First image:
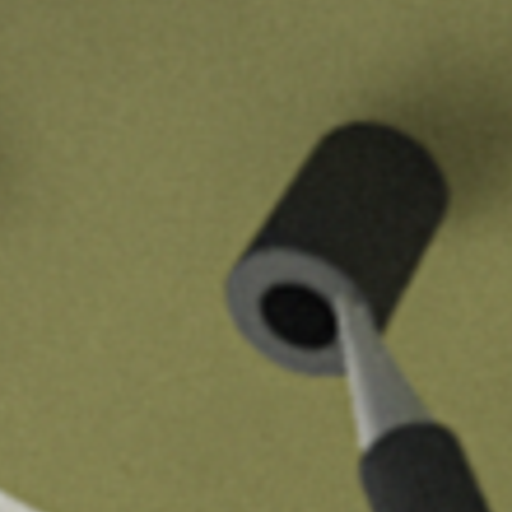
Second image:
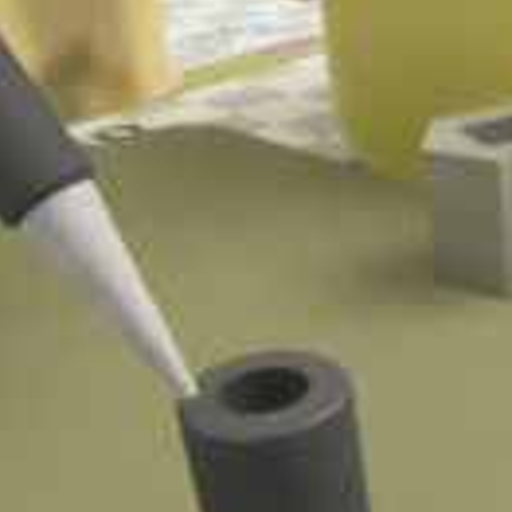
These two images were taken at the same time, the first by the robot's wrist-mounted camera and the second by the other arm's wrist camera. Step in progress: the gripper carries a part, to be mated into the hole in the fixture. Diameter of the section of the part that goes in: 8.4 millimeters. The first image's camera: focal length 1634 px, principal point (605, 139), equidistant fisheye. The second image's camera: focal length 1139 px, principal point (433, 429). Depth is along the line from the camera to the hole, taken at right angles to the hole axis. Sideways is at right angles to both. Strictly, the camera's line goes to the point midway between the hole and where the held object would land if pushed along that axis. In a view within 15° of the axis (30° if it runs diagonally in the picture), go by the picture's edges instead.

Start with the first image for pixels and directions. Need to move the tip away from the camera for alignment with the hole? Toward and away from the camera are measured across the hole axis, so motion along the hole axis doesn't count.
Yes
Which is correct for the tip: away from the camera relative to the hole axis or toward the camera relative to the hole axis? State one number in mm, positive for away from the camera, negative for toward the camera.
-6.5
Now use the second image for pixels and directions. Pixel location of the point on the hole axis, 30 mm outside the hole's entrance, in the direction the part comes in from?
(206, 97)
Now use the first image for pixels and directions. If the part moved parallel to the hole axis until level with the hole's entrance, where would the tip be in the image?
(345, 294)
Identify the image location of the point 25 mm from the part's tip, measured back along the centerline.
(412, 467)
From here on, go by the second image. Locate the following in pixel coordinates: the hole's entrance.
(263, 390)
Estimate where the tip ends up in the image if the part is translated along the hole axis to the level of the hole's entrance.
(192, 402)
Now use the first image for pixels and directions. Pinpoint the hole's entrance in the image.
(299, 316)
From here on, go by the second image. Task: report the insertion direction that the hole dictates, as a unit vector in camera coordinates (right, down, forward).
[0.09, 0.85, 0.52]
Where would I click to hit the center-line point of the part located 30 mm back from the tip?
(12, 144)
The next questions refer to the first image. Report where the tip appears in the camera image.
(344, 298)
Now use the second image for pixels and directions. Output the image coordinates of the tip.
(191, 397)
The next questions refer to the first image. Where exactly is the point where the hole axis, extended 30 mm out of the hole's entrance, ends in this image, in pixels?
(188, 507)
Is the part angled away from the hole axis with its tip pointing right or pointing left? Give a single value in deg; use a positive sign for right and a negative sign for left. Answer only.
-33
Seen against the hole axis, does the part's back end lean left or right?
Right
